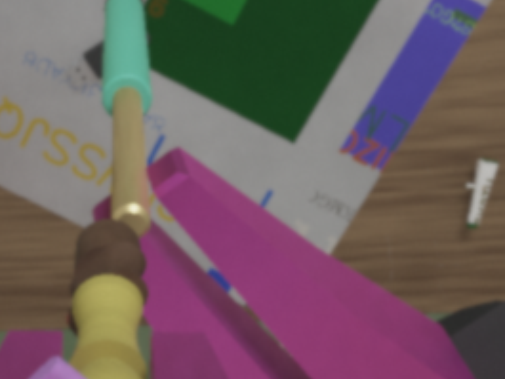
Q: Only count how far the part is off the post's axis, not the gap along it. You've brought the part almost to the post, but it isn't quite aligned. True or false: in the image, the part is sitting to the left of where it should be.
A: True
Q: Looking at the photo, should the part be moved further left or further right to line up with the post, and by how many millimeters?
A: Further right, 3.7 mm
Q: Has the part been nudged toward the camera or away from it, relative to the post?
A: Away from it
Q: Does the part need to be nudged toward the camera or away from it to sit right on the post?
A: Toward it
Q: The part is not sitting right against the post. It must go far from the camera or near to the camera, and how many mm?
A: Near to the camera, by 3.9 mm.
